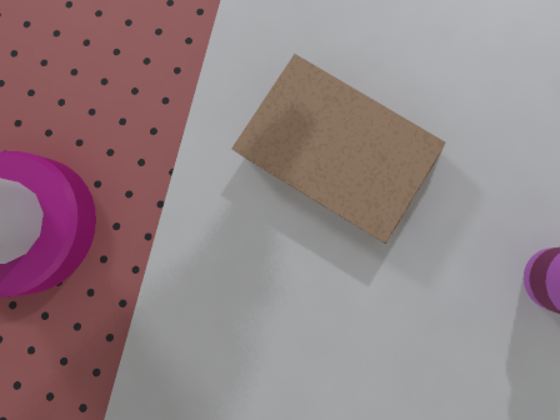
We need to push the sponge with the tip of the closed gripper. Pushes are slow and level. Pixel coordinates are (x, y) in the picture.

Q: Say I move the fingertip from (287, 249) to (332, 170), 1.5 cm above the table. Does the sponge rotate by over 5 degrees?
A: No
